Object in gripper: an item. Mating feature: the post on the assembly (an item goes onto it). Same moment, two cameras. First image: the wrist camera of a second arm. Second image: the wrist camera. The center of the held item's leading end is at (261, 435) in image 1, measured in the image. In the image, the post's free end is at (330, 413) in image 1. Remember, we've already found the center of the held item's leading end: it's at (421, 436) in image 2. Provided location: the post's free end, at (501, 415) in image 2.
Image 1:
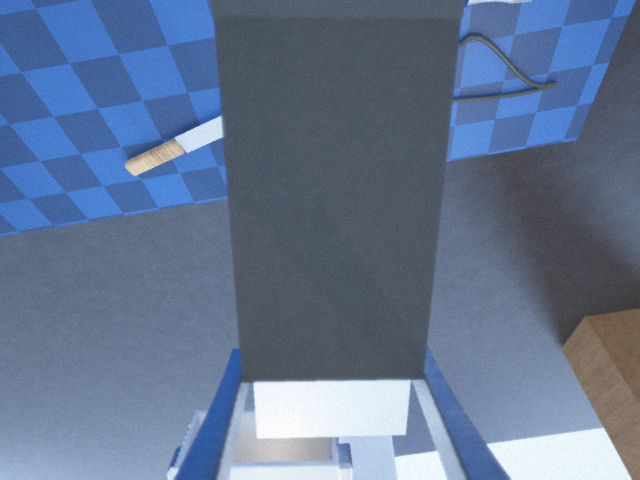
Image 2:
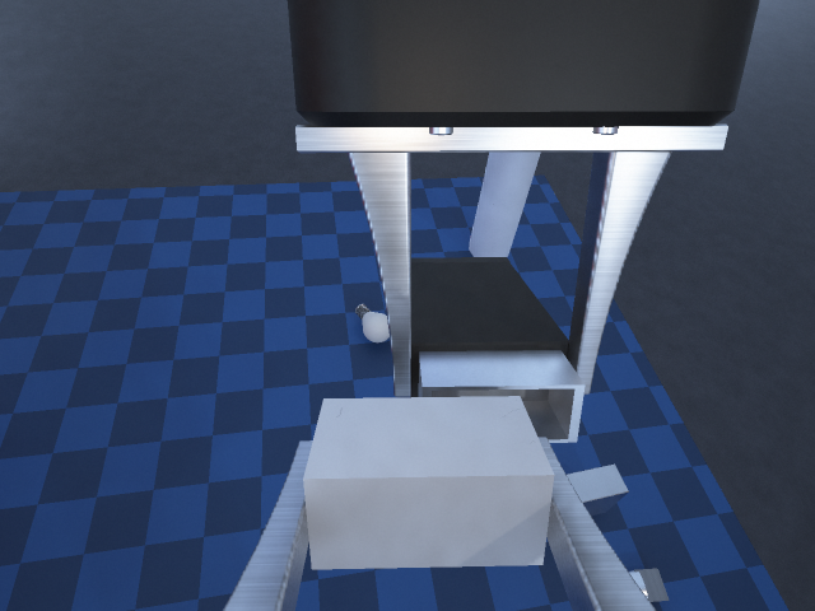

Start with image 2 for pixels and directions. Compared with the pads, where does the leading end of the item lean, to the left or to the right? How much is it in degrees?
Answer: 0°
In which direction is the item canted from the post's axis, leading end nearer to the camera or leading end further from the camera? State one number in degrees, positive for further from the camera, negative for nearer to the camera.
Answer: 0
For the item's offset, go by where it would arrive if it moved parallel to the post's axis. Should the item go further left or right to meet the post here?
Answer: right
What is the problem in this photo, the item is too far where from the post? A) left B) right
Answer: A
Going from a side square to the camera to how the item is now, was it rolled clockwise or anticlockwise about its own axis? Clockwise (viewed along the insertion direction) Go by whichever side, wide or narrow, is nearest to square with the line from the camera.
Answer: clockwise
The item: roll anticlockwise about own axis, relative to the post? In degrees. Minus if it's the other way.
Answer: 0
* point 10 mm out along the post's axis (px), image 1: (329, 439)
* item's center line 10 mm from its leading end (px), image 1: (262, 460)
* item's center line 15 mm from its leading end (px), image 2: (425, 479)
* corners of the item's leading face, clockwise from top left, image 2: (323, 397), (519, 395), (512, 472), (329, 474)
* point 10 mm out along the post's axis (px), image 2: (510, 439)
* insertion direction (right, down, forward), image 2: [-0.02, -0.36, 0.93]
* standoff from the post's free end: 8.1 mm
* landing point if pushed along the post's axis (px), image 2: (420, 417)
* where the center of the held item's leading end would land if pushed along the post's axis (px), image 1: (259, 413)
